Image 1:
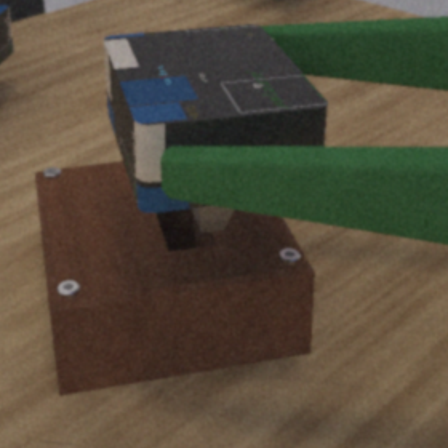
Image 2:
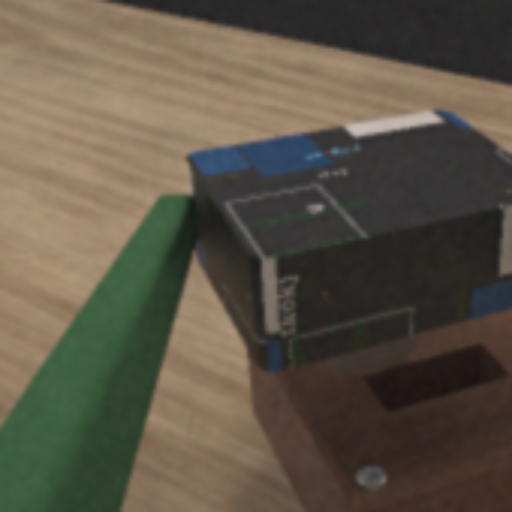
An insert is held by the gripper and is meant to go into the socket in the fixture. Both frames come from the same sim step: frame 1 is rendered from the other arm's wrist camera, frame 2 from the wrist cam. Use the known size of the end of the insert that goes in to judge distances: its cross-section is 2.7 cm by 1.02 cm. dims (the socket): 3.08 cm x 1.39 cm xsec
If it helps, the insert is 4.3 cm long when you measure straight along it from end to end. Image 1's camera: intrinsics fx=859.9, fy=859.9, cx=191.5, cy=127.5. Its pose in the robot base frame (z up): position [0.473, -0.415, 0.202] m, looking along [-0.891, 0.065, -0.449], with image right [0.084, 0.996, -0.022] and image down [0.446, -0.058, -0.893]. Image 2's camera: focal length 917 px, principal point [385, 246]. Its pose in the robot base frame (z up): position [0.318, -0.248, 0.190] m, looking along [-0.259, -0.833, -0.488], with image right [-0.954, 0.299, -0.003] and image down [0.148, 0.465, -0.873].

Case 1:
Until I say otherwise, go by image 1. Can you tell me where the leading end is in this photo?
[205, 216]
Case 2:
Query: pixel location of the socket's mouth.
[181, 219]
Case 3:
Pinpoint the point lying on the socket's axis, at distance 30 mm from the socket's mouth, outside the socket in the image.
[179, 128]
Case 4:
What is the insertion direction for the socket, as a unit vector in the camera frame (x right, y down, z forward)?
[0.02, 0.89, 0.45]
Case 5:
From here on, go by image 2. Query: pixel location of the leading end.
[366, 360]
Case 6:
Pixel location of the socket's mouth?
[436, 375]
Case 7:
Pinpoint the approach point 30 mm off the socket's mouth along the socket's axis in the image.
[440, 260]
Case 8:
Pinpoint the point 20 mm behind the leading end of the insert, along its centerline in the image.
[366, 279]
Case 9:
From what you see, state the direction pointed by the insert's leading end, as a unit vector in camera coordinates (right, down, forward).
[-0.01, 0.87, 0.50]
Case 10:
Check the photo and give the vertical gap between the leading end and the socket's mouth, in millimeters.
12.0
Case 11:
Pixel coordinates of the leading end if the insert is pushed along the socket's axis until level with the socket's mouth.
[367, 406]
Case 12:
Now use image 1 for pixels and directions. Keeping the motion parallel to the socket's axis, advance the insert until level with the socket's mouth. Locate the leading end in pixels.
[206, 252]
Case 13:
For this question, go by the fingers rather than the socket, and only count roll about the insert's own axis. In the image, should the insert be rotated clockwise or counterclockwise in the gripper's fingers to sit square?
clockwise
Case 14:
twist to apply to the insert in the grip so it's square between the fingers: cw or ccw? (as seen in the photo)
cw
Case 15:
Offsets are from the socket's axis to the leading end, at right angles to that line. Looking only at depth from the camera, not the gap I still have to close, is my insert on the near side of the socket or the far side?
It's on the near side.
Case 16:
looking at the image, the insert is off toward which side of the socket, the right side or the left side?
the right side
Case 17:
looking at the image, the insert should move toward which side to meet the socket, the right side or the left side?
the left side
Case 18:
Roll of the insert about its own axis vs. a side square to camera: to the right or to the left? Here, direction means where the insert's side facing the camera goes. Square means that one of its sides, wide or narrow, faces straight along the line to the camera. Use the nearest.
Right
